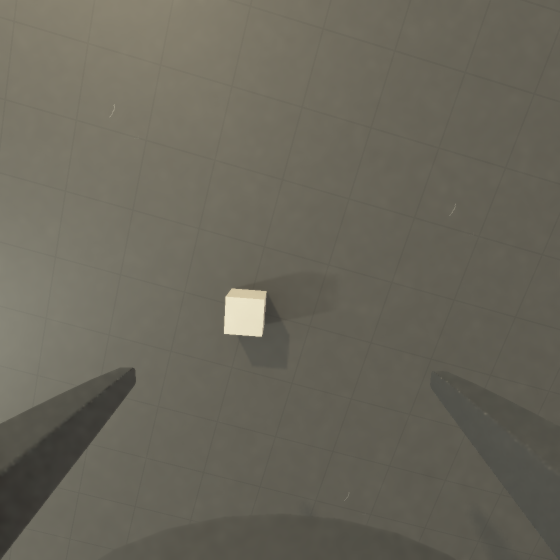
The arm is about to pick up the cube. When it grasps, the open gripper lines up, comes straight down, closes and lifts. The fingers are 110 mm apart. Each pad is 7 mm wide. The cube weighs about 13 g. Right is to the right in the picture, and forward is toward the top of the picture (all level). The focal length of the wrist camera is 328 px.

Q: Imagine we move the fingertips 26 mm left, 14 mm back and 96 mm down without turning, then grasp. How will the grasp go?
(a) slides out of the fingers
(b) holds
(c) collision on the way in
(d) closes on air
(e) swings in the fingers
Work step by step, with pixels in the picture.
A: Open fingertips: (162, 327) and (326, 329)
Their height above the table: 14 mm
Way in: clear.
The fingers overlap it by 10 mm from their tips.
Width at the pads: 24 mm
Once gripped, the pads press on it head-on.
Weight: about 13 g
Center of mass: (246, 311), 11 mm horizontally from the middle of where it's gripped
The pads can hold that.
Answer: b
